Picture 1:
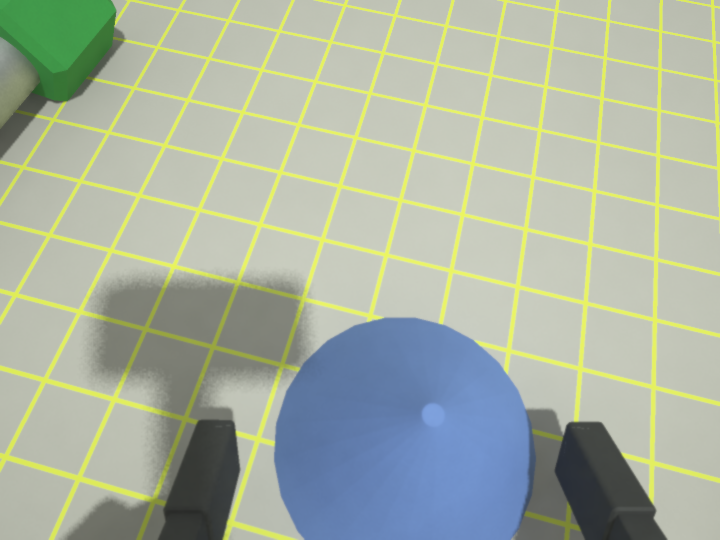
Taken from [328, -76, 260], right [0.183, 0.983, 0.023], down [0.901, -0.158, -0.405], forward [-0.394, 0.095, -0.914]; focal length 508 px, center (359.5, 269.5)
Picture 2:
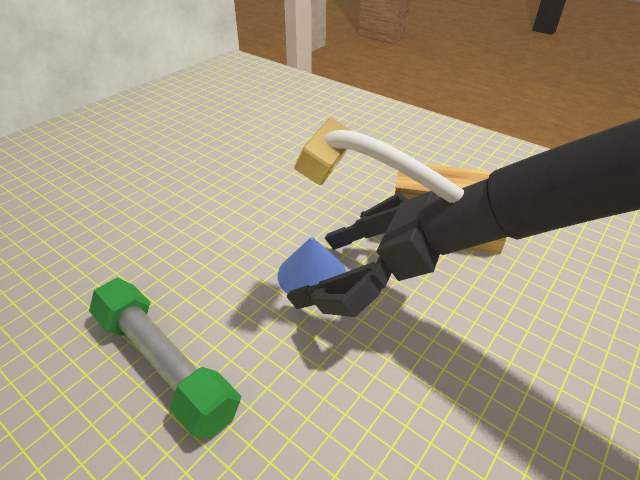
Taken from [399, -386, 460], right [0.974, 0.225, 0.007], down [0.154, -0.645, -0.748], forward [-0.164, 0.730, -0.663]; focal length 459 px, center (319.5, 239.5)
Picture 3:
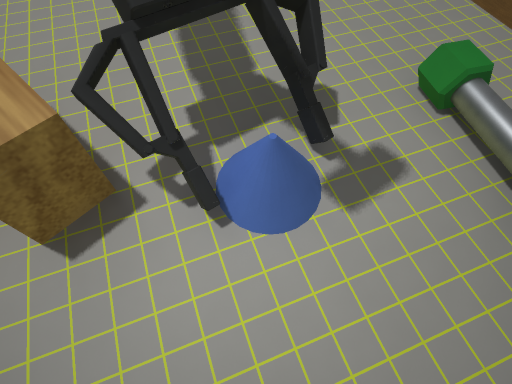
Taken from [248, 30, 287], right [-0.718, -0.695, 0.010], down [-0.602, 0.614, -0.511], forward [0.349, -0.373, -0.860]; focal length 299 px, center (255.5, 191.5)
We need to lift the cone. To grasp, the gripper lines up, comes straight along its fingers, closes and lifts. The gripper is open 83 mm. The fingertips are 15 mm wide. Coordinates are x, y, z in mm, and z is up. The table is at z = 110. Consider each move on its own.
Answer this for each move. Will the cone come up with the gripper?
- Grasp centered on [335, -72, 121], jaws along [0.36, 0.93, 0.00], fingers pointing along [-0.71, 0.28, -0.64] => No.
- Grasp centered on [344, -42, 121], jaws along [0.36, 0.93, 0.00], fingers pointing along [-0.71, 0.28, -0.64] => No.
